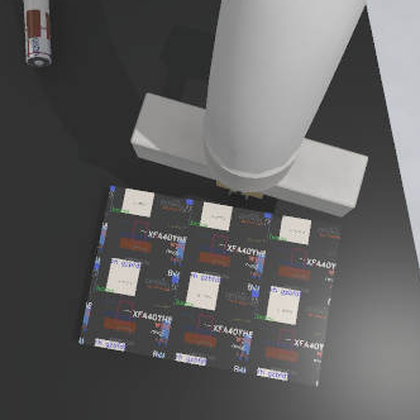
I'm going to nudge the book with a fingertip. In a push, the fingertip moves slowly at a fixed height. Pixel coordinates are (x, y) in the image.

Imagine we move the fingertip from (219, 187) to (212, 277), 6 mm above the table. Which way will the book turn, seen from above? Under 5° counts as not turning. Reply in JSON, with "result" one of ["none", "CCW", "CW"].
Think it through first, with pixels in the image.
In the image, it goes mostly down.
The center of mass is at (211, 284).
The push's line passes through the center of mass.
Pushing down, through the center of mass, slides it with almost no turn.
Answer: {"result": "none"}
